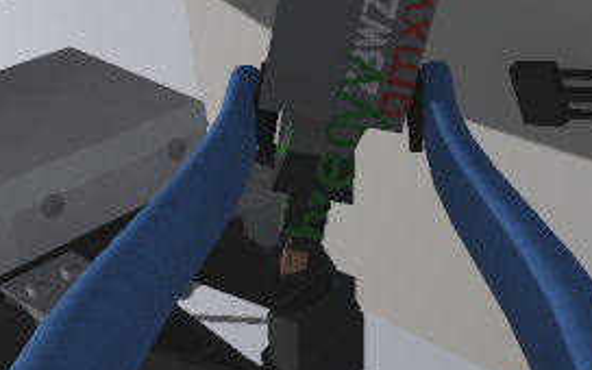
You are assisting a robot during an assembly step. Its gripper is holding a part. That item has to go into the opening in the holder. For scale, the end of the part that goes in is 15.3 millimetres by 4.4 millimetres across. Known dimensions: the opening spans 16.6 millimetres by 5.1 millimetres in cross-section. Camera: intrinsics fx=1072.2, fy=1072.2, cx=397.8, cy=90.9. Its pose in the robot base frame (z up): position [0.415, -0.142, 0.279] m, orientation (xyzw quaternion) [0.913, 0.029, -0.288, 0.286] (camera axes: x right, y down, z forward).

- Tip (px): (294, 252)
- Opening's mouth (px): (312, 293)
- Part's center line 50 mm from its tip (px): (346, 19)
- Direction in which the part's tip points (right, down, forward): [-0.22, 0.84, 0.50]
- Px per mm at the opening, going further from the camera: 2.9
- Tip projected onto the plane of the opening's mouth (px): (297, 303)
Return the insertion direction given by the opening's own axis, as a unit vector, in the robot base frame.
[0.00, -0.98, 0.20]
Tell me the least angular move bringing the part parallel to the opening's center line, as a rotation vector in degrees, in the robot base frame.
[1, 3, 14]
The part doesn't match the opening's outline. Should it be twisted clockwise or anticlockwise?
clockwise
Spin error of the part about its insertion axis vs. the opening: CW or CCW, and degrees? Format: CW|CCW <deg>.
CCW 33.3
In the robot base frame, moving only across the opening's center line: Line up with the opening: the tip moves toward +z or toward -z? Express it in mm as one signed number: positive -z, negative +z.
4
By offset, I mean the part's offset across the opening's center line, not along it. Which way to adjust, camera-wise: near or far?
Far.
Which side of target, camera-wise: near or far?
Near.
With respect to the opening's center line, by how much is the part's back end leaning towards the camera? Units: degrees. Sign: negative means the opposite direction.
8.7
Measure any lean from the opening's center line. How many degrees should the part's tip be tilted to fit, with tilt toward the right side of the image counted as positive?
11.9°
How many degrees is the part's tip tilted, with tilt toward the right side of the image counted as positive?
-11.9°
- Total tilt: 14.7°
